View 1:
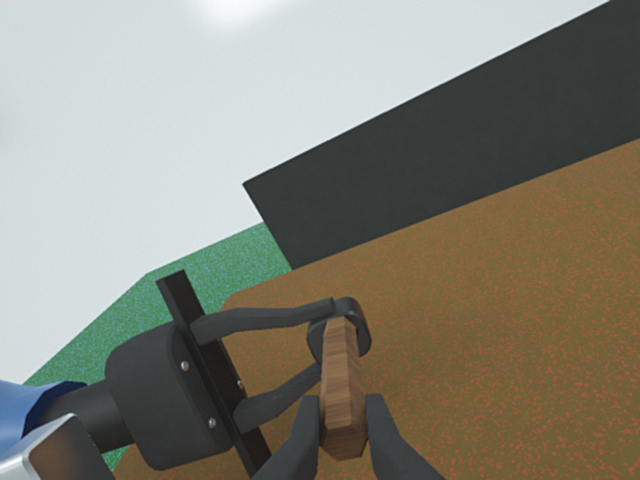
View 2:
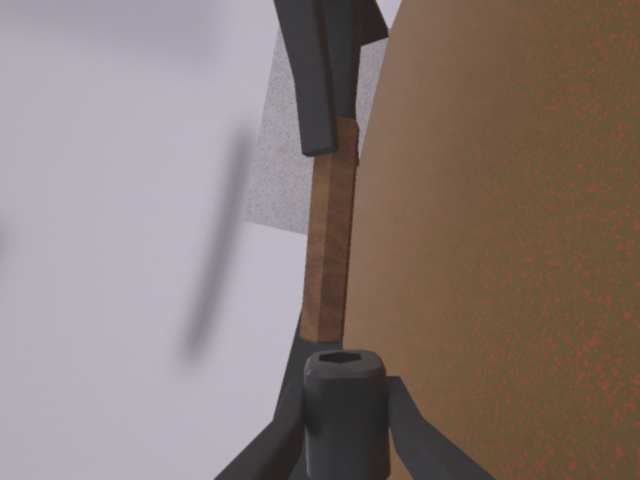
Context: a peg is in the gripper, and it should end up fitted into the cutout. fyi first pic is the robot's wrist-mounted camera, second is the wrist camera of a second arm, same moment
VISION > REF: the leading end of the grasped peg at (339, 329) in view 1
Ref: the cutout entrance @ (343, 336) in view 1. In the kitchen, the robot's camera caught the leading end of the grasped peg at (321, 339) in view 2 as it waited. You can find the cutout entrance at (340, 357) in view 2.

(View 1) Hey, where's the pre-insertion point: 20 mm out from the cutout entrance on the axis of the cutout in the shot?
(345, 352)
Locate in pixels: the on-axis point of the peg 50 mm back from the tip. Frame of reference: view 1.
(341, 395)
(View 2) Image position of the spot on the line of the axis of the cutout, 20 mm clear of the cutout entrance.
(337, 295)
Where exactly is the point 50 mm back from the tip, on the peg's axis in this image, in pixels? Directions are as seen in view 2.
(333, 189)
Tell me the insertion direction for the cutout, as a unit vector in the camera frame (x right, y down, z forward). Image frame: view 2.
[0.04, 1.00, -0.07]
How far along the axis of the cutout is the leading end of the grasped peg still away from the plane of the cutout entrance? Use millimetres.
5.9 mm
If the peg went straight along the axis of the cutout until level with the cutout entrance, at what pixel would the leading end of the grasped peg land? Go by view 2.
(322, 357)
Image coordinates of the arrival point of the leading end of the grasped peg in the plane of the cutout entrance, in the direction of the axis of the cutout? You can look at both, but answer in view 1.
(339, 325)
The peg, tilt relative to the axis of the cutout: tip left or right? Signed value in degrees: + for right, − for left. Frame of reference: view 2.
-6.7
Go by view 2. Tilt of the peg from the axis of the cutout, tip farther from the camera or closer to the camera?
Farther
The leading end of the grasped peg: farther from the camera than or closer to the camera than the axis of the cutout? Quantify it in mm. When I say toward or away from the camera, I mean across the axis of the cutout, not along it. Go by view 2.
Farther, 0.2 mm
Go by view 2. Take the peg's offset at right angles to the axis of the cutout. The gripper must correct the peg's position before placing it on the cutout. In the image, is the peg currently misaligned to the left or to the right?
To the left
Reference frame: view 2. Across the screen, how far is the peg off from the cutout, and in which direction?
5.8 mm to the left
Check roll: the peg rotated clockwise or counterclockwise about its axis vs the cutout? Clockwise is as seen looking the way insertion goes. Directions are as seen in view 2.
Clockwise
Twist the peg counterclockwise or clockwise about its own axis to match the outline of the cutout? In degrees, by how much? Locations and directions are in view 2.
Counterclockwise, 9.4°
